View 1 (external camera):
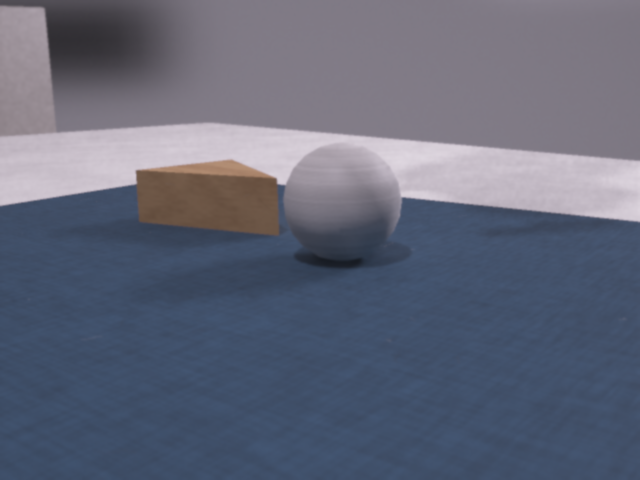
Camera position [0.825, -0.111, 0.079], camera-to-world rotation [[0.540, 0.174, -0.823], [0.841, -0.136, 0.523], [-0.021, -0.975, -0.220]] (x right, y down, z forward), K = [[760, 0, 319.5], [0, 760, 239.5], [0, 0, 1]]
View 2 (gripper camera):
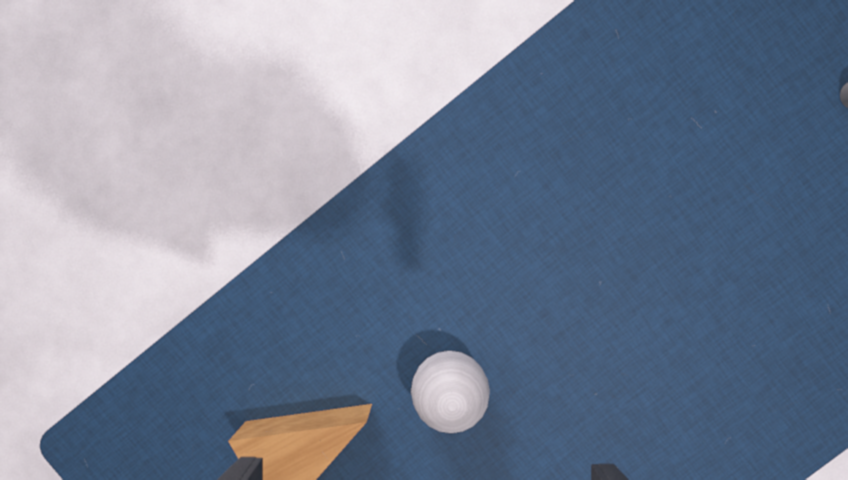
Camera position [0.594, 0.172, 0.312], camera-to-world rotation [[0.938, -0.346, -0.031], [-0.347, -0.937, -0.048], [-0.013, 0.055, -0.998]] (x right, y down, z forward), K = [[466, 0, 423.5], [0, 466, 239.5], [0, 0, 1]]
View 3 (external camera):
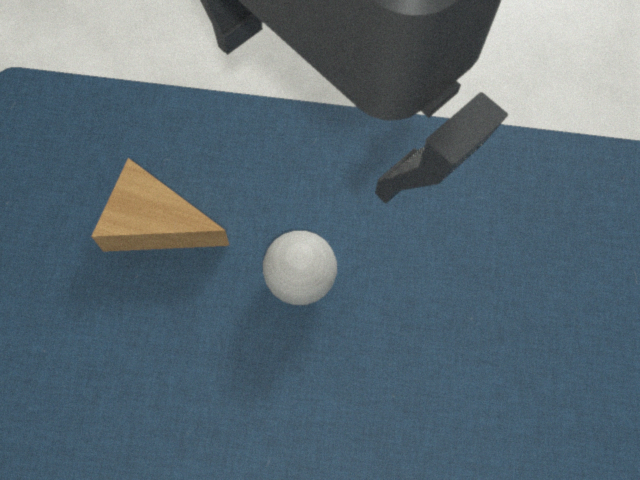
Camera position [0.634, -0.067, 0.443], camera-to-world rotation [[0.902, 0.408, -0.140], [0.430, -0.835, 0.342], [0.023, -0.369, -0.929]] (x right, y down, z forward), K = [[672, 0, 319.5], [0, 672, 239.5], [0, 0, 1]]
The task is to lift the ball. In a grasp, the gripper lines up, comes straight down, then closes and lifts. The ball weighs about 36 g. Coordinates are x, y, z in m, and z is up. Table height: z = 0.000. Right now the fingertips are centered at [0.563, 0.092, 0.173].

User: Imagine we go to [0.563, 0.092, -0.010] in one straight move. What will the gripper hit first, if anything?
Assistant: The table
